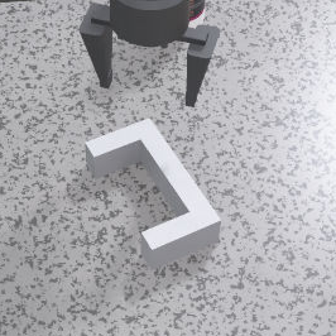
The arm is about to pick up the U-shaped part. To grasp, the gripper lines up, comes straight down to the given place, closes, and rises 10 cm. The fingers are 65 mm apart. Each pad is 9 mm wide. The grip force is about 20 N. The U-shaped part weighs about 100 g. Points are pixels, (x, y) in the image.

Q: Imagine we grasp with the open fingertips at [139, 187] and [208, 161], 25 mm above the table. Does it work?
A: Yes
